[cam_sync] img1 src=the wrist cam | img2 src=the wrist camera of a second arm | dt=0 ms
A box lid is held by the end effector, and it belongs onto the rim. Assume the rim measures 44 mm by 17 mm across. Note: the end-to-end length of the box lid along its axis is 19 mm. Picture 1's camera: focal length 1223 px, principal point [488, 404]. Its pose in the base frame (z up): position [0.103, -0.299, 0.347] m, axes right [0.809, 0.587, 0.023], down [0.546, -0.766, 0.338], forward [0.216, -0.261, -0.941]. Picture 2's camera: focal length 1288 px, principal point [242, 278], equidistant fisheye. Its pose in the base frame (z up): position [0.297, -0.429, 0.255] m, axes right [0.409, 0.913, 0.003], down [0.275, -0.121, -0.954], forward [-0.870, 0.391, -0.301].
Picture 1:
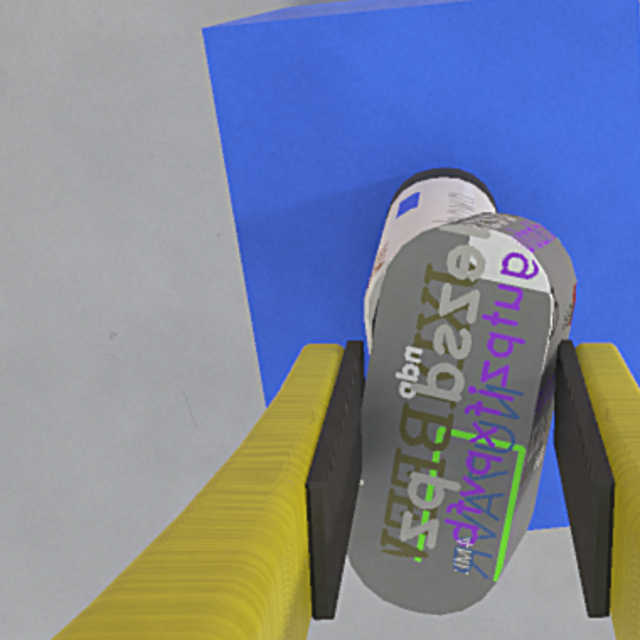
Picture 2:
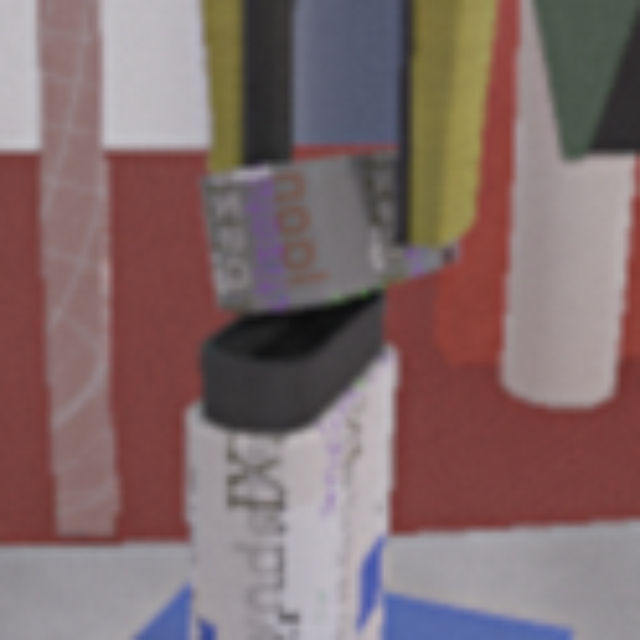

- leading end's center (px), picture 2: [346, 283]
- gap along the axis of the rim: 3.7 mm
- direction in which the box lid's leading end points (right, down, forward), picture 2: [0.15, 0.99, 0.08]
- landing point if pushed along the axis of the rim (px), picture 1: [479, 383]
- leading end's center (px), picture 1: [479, 392]
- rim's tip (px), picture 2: [298, 316]
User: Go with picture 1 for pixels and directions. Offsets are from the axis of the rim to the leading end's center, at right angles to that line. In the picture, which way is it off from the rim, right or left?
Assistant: right
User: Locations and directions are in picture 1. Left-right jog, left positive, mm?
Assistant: 4.3 mm
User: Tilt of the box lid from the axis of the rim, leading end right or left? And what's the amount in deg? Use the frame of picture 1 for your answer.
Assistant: right, 14 degrees
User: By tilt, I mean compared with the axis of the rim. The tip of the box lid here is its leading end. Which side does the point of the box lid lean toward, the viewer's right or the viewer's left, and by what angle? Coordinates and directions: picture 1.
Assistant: The viewer's right, 14°
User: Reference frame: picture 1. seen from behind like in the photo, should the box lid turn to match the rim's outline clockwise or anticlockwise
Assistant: anticlockwise
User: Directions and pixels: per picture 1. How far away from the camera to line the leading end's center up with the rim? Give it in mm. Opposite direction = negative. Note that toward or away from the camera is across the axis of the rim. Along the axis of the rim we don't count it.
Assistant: 7.1
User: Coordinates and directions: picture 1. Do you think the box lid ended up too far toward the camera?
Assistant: Yes
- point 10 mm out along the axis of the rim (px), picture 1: [447, 461]
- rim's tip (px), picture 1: [448, 433]
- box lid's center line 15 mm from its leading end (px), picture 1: [451, 419]
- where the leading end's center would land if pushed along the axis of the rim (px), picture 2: [345, 307]
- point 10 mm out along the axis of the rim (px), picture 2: [300, 251]
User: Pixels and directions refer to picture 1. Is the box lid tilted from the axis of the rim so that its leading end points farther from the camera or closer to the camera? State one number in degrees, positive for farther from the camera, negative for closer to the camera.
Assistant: 7
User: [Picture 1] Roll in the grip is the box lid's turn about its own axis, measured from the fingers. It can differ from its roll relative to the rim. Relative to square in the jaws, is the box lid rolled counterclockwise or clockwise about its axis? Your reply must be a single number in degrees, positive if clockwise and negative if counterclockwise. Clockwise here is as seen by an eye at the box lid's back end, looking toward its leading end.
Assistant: 10
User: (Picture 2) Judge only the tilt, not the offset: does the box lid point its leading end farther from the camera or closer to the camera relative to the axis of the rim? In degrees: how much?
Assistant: closer, 12 degrees
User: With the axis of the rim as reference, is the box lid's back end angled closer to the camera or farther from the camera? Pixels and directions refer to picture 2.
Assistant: farther
